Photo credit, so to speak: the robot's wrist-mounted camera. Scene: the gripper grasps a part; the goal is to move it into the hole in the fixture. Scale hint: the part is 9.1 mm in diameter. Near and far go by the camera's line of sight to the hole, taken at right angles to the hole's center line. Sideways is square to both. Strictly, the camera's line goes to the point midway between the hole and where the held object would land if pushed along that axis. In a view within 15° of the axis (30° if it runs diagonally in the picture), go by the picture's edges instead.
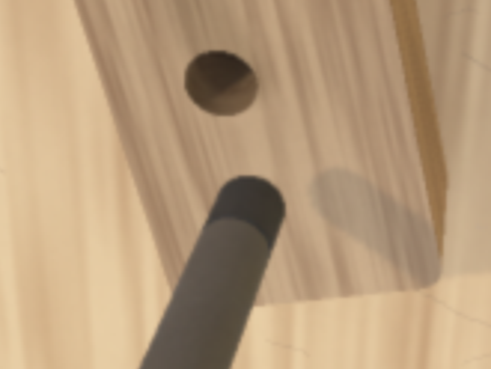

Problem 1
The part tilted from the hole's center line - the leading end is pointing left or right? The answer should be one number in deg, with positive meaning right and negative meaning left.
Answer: +4

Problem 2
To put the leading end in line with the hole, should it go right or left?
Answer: left

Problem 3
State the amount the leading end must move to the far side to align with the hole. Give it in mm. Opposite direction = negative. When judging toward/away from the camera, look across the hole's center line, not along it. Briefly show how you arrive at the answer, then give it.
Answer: Leading end at [252, 202], hole at [221, 83]
Gap along the axis ≈ 16.1 mm
Pushed straight in, it lands at [268, 140]
Its miss has a component of 39.9 px to the far side
Scale that way ≈ 6.22 px/mm
Offset = 39.9 / 6.22 = 6.4 mm
Answer: -6.4

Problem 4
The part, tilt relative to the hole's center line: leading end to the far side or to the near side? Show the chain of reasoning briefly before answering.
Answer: If it were straight, the part would be seen about 34° from end-on
It's seen about 29° from end-on
Its tail end leans 34 - 29 = 5° to the near side, so its leading end points to the far side
Answer: far side
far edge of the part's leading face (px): [245, 225]
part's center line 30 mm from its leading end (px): [204, 321]
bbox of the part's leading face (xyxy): [225, 178, 279, 226]
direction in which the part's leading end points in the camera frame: [0.04, -0.52, 0.86]
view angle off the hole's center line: 30°
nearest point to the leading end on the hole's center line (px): [201, 143]
